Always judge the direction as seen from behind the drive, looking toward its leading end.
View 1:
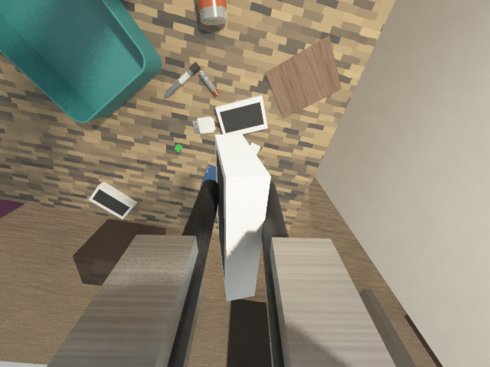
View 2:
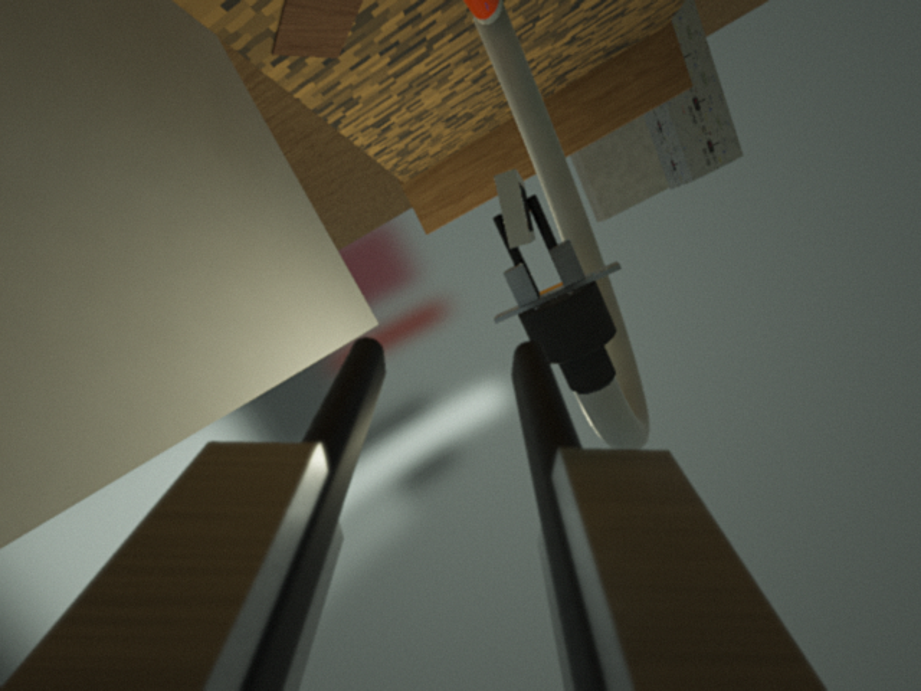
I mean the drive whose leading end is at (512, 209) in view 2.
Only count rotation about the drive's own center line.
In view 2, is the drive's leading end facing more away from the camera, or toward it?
toward

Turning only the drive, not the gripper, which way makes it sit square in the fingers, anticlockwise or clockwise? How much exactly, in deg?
12 deg clockwise
